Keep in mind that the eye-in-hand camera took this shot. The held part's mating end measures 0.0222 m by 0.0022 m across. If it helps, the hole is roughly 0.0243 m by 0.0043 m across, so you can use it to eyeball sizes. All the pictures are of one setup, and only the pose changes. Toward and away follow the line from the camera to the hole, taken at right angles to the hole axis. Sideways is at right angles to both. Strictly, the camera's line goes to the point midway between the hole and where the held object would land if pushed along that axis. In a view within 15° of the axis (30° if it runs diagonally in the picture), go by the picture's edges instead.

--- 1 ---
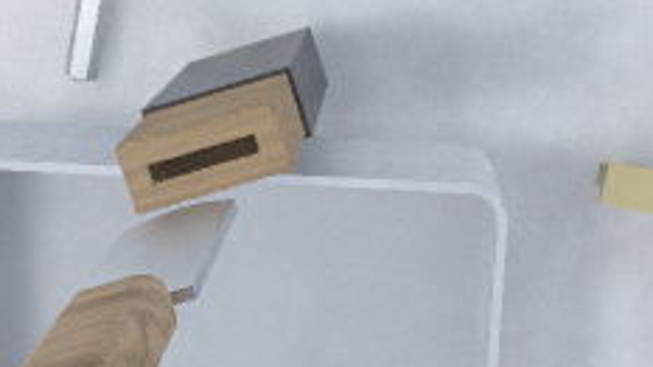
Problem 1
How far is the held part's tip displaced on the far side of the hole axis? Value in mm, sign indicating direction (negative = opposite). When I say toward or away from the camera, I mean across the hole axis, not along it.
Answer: 2.5
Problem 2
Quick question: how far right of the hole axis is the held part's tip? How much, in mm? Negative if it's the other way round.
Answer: 2.5
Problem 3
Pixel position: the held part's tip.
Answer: [187, 209]

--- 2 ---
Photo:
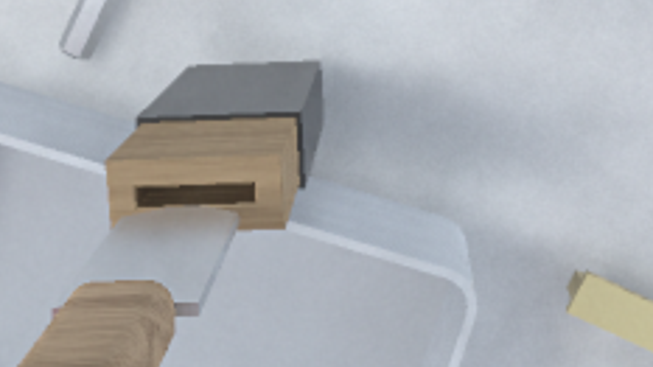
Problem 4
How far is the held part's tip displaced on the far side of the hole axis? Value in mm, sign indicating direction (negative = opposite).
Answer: 0.0
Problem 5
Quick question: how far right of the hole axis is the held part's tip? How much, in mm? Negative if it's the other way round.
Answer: 0.0
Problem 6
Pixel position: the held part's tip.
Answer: [187, 209]

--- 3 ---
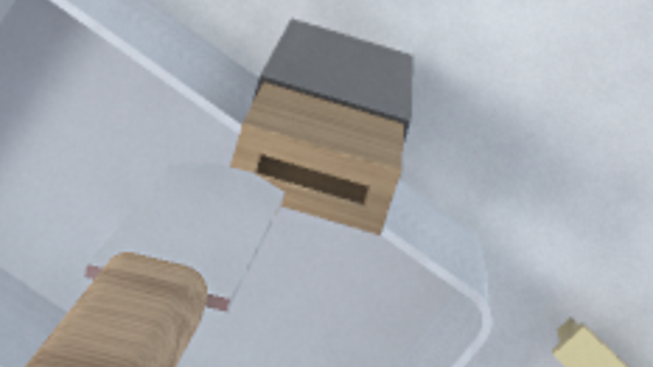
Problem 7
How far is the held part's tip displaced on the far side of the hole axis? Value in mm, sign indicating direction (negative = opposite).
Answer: -5.3
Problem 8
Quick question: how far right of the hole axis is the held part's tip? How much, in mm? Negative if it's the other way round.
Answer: -15.4
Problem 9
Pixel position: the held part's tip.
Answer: [234, 171]
